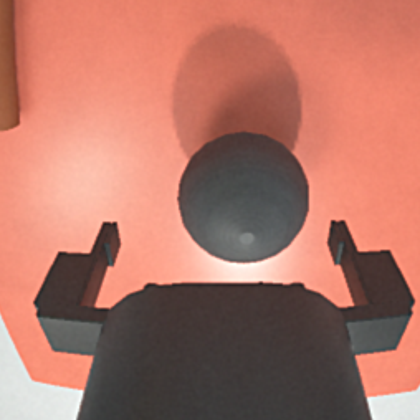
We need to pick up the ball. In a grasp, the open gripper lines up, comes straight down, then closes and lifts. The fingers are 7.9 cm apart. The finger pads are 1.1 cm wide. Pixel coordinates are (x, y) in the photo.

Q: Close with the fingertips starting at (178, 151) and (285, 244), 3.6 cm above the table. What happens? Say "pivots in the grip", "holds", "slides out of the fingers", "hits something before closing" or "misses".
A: holds
